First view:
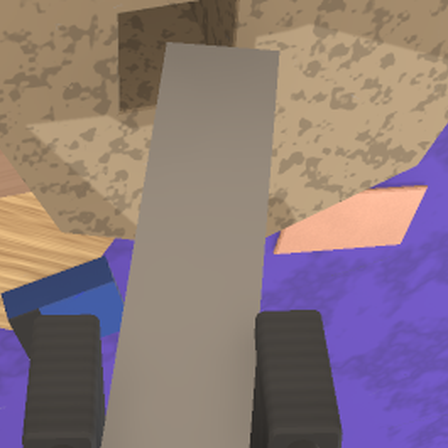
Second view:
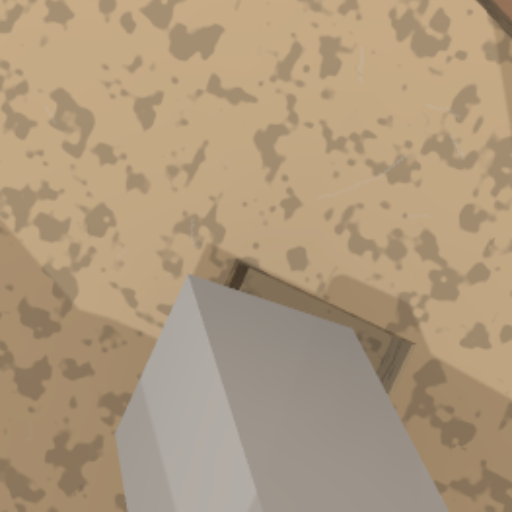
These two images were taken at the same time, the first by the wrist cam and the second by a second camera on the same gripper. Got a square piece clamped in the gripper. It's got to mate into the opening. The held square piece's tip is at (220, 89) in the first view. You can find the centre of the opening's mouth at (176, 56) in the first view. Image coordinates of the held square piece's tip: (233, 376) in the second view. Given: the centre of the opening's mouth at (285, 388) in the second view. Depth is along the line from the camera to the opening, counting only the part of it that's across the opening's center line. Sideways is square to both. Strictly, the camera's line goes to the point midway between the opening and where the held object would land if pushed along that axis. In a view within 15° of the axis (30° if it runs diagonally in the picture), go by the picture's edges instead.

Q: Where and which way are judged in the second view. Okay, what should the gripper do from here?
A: Tilt the square piece's back end 21 deg to the left, pivoting on its tip. Shift the square piece 5.3 mm to the right and 1.6 mm further from the camera. Then slide it straight in.
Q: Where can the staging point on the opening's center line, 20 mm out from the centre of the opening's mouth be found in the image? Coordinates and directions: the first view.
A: (211, 137)
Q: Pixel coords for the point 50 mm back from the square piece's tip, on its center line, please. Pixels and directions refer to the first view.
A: (193, 320)
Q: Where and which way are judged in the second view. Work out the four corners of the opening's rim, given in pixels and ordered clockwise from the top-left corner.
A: (238, 263), (411, 346), (332, 511), (163, 429)
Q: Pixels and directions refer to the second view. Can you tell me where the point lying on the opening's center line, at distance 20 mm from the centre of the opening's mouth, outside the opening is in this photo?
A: (255, 462)
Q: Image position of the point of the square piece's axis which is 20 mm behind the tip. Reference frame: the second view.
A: (271, 490)
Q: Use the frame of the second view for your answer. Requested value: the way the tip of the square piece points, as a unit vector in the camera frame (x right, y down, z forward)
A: [-0.22, -0.27, 0.94]
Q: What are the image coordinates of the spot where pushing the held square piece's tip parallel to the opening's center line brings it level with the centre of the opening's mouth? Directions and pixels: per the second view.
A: (246, 352)
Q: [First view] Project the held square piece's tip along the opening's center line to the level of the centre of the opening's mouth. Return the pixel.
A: (206, 59)
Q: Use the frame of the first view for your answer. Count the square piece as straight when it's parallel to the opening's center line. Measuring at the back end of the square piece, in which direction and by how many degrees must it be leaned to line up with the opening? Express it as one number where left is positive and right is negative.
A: -19°
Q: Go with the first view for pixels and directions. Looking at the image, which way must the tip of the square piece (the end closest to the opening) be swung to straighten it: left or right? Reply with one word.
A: left
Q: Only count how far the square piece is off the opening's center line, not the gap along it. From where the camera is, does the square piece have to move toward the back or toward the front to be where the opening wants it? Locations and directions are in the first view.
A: front
